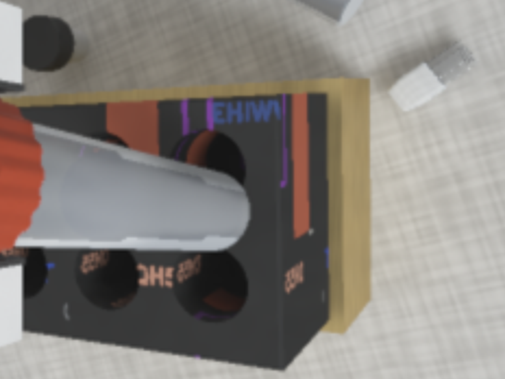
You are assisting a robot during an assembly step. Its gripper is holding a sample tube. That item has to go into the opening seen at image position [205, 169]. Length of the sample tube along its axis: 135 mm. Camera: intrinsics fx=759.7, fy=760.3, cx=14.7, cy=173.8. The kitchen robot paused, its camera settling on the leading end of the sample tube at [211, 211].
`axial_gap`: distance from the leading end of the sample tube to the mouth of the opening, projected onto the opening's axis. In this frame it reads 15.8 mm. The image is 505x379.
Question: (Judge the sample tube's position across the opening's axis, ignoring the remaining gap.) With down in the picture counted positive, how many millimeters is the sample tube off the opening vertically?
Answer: 13.5 mm
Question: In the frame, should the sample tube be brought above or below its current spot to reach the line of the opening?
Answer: Above
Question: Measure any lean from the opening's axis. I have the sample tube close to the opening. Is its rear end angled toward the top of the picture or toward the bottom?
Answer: Top
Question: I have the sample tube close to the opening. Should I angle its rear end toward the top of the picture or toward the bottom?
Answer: Bottom
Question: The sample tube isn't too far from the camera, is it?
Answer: No, it isn't.
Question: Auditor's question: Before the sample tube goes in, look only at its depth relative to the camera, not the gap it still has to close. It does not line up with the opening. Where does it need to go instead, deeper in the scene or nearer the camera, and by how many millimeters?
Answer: Deeper in the scene, 3.4 mm
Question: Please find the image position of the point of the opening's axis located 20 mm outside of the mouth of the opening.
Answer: [182, 175]
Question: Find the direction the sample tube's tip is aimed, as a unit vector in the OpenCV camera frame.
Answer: [0.57, 0.09, 0.82]
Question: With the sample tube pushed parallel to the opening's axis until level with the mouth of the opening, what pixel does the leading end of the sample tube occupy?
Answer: [228, 204]
